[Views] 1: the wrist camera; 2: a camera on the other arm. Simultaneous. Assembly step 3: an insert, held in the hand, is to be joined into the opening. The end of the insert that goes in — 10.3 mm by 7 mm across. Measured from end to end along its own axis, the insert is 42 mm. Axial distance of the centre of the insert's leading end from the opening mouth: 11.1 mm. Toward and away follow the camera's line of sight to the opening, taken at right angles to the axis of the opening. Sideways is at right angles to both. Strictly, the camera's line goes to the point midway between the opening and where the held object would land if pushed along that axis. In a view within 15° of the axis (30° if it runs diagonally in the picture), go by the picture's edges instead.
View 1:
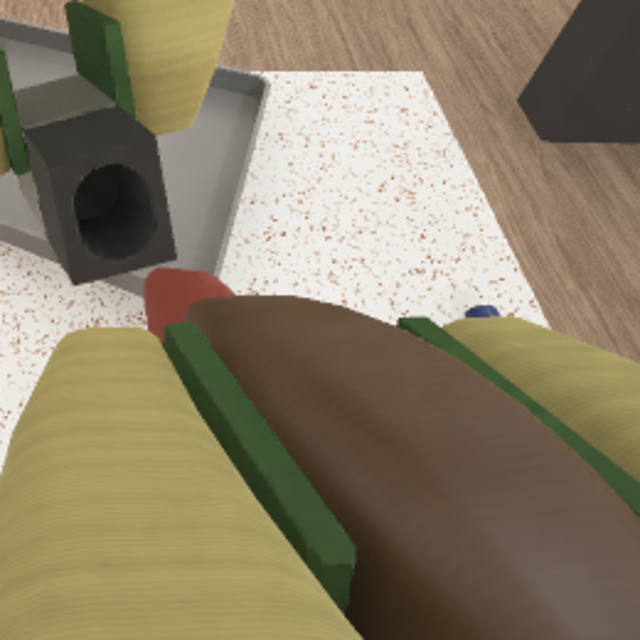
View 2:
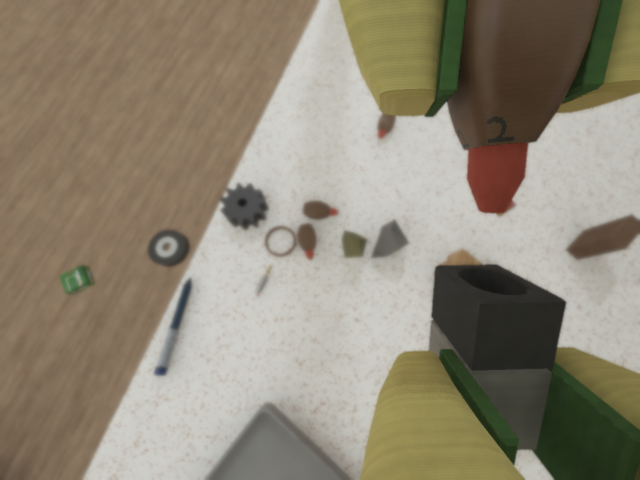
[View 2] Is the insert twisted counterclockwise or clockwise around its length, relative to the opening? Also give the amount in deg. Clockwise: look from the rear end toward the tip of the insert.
clockwise, 13.1°

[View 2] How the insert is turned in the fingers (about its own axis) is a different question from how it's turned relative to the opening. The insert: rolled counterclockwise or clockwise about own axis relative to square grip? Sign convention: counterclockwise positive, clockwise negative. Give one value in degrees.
0.0

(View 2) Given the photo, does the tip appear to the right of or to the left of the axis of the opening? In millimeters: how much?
left, 1.1 mm

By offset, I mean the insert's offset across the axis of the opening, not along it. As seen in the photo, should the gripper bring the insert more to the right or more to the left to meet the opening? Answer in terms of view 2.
It should bring it more to the right.

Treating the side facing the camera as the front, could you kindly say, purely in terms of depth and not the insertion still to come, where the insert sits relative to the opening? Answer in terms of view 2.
Behind it

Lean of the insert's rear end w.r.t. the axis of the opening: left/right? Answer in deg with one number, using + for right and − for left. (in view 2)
-2.5
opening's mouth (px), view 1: (115, 214)
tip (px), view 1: (160, 289)
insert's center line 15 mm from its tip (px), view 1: (258, 402)
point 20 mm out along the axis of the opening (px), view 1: (205, 326)
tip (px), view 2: (491, 211)
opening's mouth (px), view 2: (490, 279)
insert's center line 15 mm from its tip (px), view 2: (498, 114)
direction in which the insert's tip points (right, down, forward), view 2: [0.07, 0.97, 0.23]
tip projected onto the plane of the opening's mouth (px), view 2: (483, 273)
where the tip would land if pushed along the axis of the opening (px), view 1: (117, 233)

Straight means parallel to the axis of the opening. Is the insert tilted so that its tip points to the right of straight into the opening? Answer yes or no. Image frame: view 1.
no

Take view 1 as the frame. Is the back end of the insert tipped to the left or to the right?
right

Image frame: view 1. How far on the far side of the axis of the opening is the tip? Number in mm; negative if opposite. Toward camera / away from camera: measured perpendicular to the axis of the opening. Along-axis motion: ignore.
2.1

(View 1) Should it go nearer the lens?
Yes
